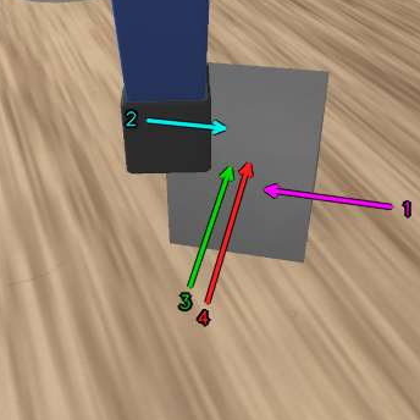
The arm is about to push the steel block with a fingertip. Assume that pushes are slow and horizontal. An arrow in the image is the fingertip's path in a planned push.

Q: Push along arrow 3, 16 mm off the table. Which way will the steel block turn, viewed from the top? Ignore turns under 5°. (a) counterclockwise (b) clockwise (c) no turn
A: b
